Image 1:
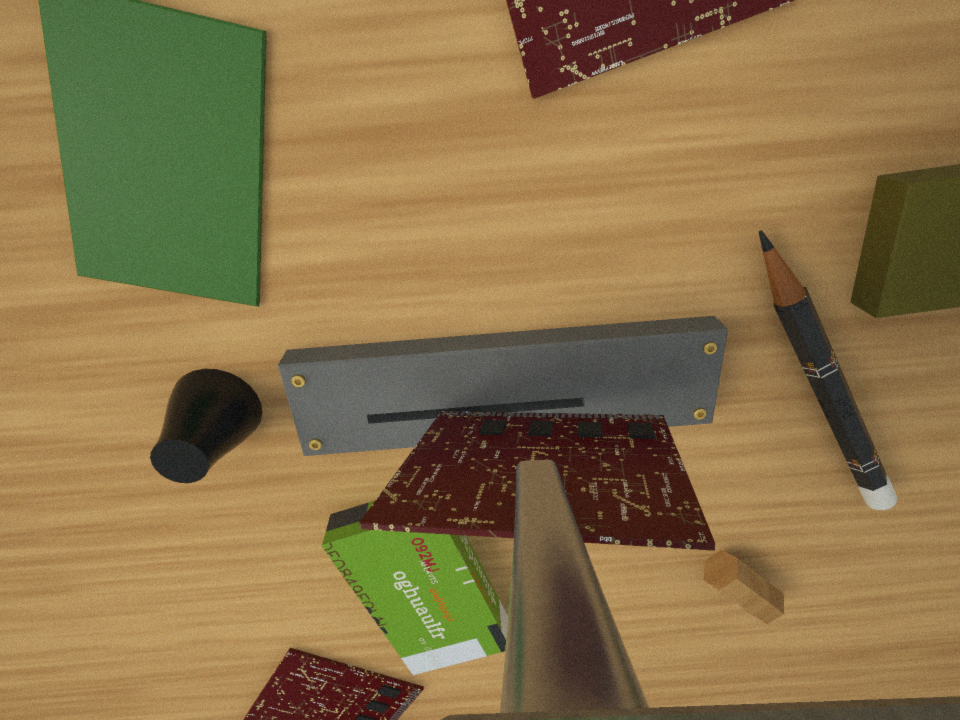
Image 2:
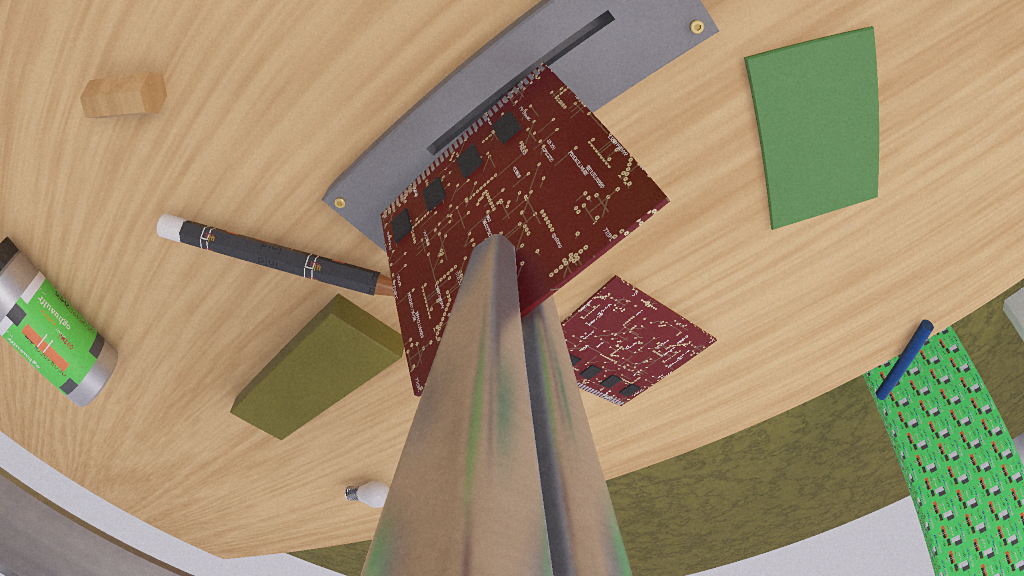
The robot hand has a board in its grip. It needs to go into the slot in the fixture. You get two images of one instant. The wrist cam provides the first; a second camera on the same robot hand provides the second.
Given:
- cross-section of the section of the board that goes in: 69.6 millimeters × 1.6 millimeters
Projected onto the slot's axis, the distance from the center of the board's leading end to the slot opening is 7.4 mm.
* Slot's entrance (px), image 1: (476, 410)
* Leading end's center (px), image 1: (548, 415)
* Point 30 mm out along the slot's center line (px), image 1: (479, 470)
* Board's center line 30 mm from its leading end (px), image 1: (541, 454)
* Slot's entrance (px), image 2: (513, 85)
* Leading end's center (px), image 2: (458, 141)
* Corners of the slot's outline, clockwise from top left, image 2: (425, 148), (608, 9), (615, 19), (433, 155)
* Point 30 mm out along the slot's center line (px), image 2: (510, 126)
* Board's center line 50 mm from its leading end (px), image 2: (504, 247)
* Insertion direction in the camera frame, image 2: [0.03, -0.69, 0.73]
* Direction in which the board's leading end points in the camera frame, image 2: [-0.29, -0.70, 0.65]
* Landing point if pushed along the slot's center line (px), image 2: (460, 130)
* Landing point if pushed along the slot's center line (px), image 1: (544, 402)

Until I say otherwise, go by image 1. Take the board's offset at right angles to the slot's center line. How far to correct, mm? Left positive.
23 mm

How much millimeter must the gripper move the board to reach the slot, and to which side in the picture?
23 mm to the left

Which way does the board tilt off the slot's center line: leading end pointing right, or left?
Right

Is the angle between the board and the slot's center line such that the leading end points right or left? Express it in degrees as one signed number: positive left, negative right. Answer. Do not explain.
-10

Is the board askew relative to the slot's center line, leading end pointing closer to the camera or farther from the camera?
Farther

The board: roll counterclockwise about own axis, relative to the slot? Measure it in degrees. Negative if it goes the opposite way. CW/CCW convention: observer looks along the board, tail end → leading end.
0

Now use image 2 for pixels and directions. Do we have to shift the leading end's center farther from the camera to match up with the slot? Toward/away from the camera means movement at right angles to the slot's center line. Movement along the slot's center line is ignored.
No
